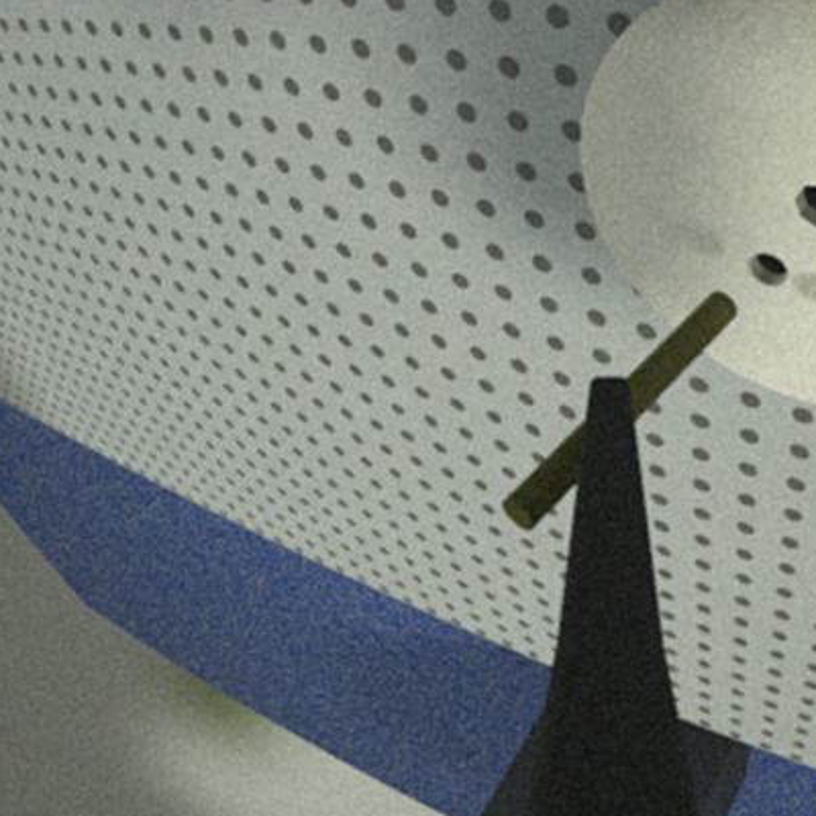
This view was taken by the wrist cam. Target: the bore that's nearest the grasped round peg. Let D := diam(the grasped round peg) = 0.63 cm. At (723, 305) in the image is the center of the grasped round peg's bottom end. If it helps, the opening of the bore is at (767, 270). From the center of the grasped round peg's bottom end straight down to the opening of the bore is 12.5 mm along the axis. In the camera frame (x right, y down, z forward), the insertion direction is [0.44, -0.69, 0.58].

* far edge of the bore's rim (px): (760, 283)
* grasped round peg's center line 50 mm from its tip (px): (548, 483)
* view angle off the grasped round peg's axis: 51°
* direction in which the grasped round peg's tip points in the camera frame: [0.61, -0.61, 0.51]
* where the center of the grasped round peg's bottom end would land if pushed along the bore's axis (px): (747, 264)
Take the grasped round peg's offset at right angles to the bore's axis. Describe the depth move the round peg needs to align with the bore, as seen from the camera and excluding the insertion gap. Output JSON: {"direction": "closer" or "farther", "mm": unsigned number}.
{"direction": "closer", "mm": 1}
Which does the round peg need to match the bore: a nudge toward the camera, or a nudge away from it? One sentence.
It needs a nudge toward the camera.
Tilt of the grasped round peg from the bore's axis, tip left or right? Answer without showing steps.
right
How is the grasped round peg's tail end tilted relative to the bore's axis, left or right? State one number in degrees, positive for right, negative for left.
-11
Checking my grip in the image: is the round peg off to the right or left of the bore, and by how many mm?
Left, 4 mm
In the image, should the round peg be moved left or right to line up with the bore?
Right
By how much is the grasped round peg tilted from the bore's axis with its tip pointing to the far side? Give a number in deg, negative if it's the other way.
-3
